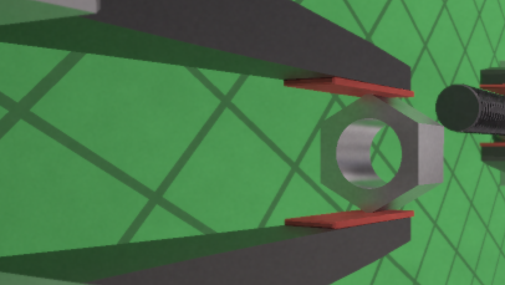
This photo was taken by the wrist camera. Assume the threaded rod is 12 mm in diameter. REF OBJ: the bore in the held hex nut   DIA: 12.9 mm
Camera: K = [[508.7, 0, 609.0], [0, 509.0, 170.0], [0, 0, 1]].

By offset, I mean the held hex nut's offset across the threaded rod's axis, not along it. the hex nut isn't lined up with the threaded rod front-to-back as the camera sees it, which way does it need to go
forward, toward the camera
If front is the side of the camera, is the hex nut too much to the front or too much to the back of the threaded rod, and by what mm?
Too much to the back, 2.5 mm.
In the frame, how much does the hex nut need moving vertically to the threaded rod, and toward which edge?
11.0 mm, toward the top edge
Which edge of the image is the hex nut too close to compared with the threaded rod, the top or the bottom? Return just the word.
bottom
